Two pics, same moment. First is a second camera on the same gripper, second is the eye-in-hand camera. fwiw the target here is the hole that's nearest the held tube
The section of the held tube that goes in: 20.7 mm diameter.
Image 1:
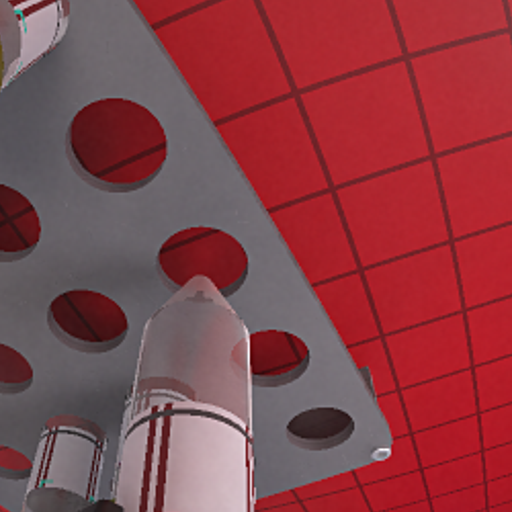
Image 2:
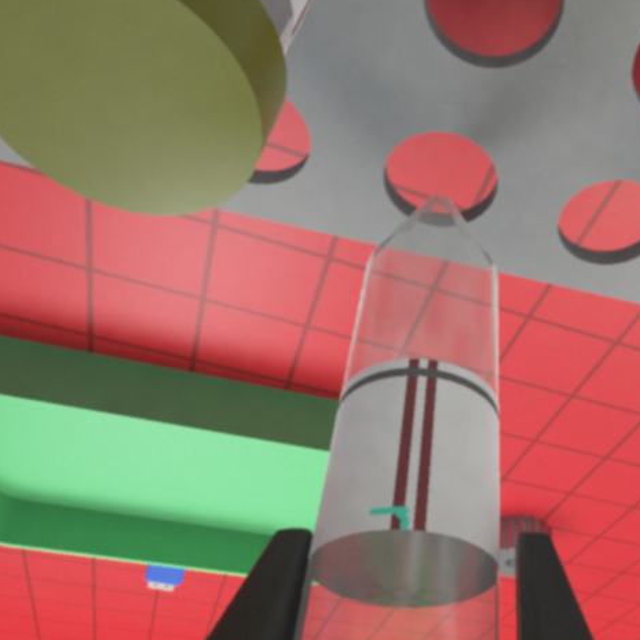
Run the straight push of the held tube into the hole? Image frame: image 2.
Yes. It's lined up and straight, so guide it straight in.
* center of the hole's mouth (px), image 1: (202, 266)
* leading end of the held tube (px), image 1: (200, 285)
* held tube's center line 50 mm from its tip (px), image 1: (186, 479)
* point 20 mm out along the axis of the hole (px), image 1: (198, 323)
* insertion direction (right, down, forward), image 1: [-0.02, -0.68, 0.73]
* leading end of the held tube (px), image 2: (439, 206)
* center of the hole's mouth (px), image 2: (440, 182)
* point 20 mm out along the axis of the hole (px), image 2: (433, 254)
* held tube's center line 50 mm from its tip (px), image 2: (415, 454)
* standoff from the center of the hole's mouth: 7.3 mm
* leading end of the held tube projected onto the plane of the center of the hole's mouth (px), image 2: (441, 182)
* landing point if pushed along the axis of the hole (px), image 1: (201, 266)
